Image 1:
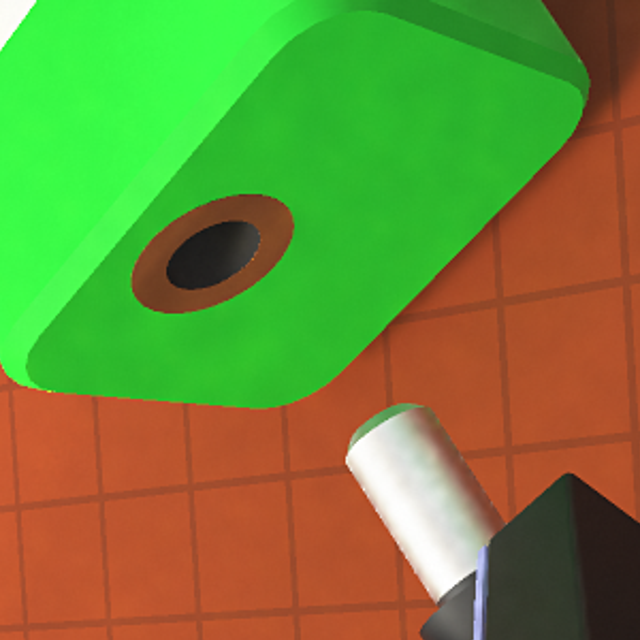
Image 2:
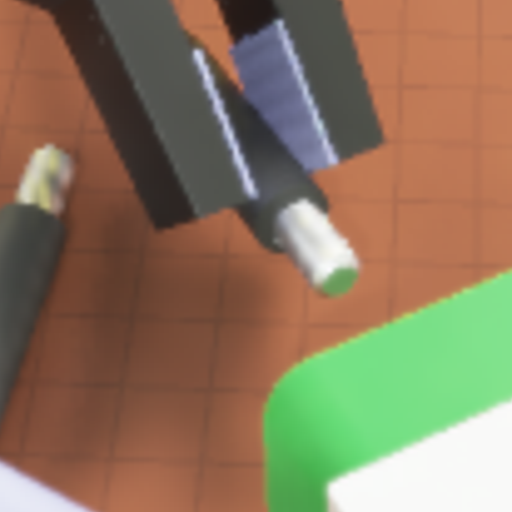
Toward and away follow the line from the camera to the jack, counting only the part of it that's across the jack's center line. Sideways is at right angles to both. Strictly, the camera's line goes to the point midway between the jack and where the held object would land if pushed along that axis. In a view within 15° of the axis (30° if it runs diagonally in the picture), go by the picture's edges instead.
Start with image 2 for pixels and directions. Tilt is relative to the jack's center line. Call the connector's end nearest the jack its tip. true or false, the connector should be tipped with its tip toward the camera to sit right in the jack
false
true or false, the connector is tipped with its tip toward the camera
true
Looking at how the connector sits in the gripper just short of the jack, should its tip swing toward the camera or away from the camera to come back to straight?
Its tip should swing 8° away from the camera.
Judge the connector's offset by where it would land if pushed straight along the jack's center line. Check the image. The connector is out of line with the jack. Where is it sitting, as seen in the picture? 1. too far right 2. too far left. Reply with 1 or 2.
2
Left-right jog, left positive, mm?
-3.2 mm
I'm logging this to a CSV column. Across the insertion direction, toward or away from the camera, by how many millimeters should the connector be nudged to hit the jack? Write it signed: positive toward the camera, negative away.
1.1
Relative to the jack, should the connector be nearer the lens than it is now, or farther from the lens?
Nearer
